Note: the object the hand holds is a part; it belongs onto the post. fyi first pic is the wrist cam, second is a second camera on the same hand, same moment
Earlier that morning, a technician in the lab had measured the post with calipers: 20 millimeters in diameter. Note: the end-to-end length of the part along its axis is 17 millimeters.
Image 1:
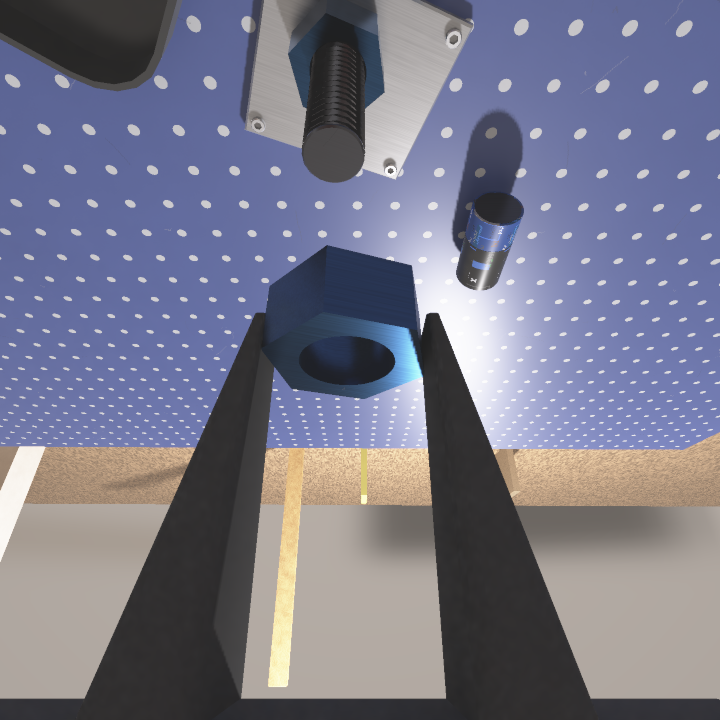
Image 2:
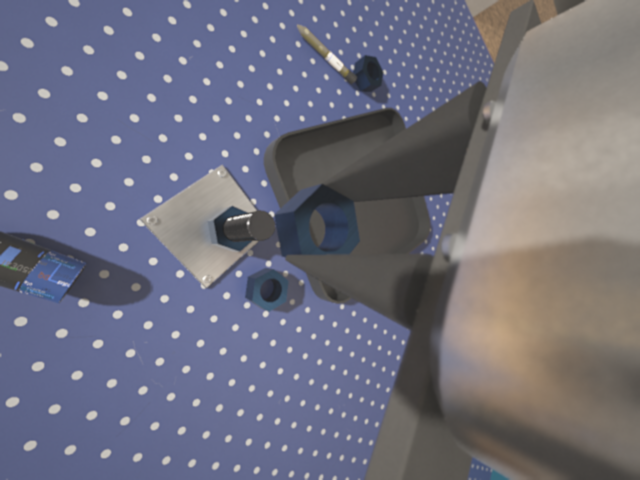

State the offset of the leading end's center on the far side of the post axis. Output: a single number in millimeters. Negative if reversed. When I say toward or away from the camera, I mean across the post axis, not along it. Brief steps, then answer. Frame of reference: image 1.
Image 1: leading end at [348, 301], post at [333, 156]
Image 2: leading end at [307, 229], post at [262, 225]
Let g be the gap along the axis, d the offset away from image 1's camera, and s the offset to the right in image 1
s ≈ 5.4 mm
In image 1 it looks 30.5 mm out along the axis: 0.56 g + 0.83 d - 0.03 s = 30.5
In image 2 it looks 20.3 mm out along the axis: 0.41 g - 0.67 d - 0.62 s = 20.3
Solving: g = 56.1 mm, d = -0.9 mm
Final answer: -0.9

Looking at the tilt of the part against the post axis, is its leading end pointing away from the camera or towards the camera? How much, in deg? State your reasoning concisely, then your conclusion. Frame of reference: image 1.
If it were straight, the part would be seen about 52° from end-on
It's seen about 51° from end-on
Its rear end leans 52 - 51 = 1° towards the camera, so its leading end points away from the camera
Final answer: Away, 1 degree

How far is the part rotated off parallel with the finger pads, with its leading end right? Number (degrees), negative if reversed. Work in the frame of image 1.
0

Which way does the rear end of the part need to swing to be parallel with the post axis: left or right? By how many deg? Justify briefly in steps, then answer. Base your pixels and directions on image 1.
Leading end at [348, 301]
10 mm back along its center line: [347, 336]
If it were straight, that would be at [347, 336]
The difference has a component of 0.1 px right
At about 4.45 px/mm, that's 0.1 / 4.45 = 0.0 mm
Its rear end leans asin(0.0 / 10) = 0° that way
Final answer: 0 degrees

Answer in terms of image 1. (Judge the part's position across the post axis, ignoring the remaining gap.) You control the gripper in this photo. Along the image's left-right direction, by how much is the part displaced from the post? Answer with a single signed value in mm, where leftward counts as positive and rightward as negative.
-5.4 mm

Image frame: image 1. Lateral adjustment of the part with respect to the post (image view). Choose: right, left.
Left

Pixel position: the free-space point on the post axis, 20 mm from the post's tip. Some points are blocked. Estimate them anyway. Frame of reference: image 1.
[330, 200]

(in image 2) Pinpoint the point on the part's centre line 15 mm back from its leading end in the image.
[327, 227]

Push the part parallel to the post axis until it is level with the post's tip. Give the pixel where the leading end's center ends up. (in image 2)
[258, 233]

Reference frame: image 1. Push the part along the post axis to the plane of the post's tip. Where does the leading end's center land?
[351, 155]
